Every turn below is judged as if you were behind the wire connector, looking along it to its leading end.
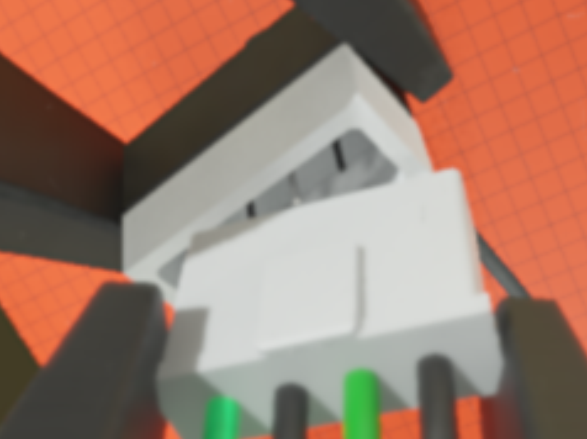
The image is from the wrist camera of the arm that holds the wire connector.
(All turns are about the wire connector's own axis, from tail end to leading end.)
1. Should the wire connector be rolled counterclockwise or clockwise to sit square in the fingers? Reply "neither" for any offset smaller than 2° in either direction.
Clockwise
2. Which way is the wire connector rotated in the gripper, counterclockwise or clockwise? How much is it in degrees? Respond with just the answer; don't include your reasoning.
19.0° counterclockwise
